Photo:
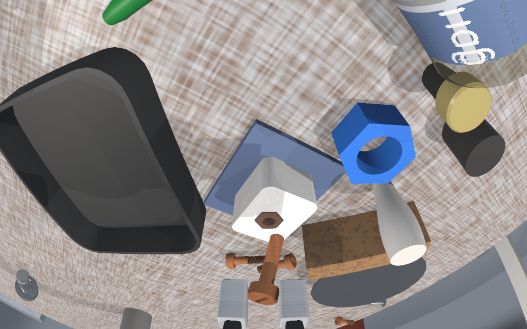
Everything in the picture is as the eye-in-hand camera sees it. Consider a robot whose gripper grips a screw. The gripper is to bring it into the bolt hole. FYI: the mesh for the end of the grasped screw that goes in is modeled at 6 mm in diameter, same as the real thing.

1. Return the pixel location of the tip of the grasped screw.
(277, 237)
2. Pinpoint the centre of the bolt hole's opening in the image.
(269, 221)
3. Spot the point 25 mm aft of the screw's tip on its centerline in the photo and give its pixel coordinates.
(263, 291)
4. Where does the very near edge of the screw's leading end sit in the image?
(277, 233)
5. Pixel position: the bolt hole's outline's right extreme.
(275, 221)
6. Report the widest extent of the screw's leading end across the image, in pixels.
14 px
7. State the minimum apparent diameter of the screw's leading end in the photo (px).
7 px
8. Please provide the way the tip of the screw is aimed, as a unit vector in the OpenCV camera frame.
[0.22, -0.65, 0.72]
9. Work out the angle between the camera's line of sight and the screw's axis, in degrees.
58 degrees
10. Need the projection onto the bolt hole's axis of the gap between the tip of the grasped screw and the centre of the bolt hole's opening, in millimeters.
12.4 mm
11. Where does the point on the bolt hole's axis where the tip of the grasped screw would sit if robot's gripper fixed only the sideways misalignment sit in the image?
(269, 244)
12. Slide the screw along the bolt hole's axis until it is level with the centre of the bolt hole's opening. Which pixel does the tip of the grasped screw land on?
(276, 214)
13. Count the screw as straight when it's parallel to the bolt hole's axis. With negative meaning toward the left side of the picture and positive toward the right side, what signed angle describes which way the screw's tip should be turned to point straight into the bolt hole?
-13°
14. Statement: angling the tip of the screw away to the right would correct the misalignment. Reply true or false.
false
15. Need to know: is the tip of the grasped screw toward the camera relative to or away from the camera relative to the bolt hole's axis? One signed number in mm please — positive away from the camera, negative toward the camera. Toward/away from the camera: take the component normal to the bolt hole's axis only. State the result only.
-5.2
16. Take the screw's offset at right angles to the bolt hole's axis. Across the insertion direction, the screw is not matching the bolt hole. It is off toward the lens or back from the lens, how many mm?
Toward the lens, 5.2 mm.
